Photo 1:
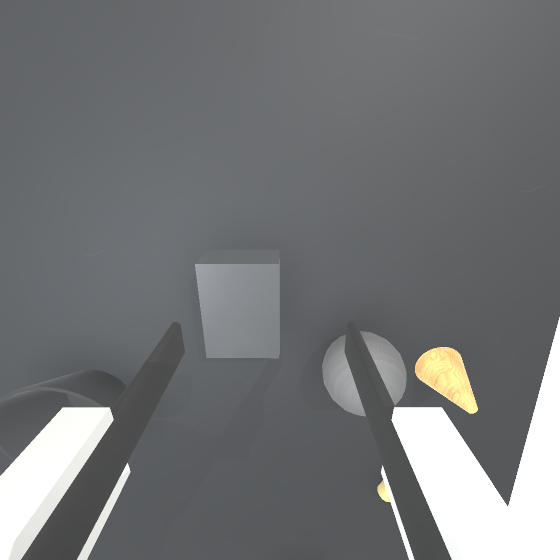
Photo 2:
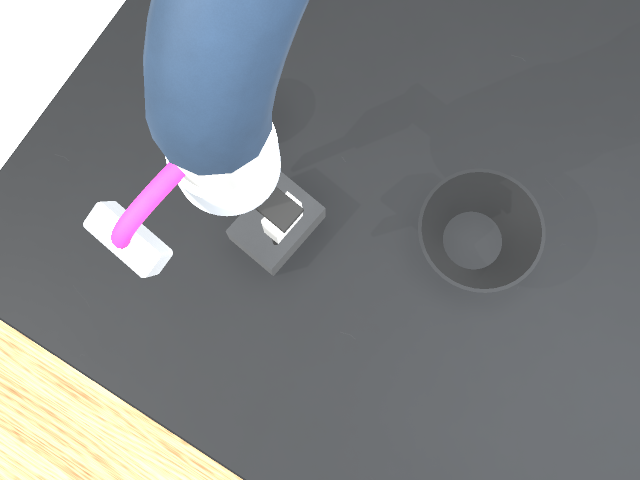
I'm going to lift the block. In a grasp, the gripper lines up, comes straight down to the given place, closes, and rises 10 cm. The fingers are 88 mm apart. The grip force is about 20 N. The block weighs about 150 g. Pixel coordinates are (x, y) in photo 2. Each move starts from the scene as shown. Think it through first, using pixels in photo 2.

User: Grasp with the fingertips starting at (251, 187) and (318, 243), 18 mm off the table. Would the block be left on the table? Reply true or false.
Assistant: Way in: clear.
The fingers overlap it by 18 mm from their tips.
Width at the pads: 57 mm
Once gripped, the pads press on it head-on.
Weight: about 150 g
Center of mass: (276, 223), 12 mm horizontally from the middle of where it's gripped
The pads can hold that.
Answer: false

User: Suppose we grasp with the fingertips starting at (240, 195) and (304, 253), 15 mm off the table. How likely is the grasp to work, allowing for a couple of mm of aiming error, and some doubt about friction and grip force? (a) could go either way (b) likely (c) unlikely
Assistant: Way in: clear.
The fingers overlap it by 22 mm from their tips.
Width at the pads: 58 mm
Once gripped, the pads press on it head-on.
Weight: about 150 g
Center of mass: (276, 223), 3 mm horizontally from the middle of where it's gripped
The pads can hold that.
Answer: b

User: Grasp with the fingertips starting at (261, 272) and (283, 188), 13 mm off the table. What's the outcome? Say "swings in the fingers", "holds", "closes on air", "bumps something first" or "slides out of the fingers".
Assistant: Way in: a finger hits the block at (292, 181).
Answer: bumps something first

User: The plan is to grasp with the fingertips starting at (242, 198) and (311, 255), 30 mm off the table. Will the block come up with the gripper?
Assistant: Way in: clear.
The fingers overlap it by 6 mm from their tips.
Width at the pads: 58 mm
Once gripped, the pads press on it head-on.
Weight: about 150 g
Center of mass: (276, 223), 4 mm horizontally from the middle of where it's gripped
The pads can hold that.
Answer: Yes

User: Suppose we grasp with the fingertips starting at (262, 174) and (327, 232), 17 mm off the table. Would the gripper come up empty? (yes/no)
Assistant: Way in: clear.
The fingers overlap it by 19 mm from their tips.
Width at the pads: 58 mm
Once gripped, the pads press on it head-on.
Weight: about 150 g
Center of mass: (276, 223), 28 mm horizontally from the middle of where it's gripped
The pads can hold that.
Answer: no
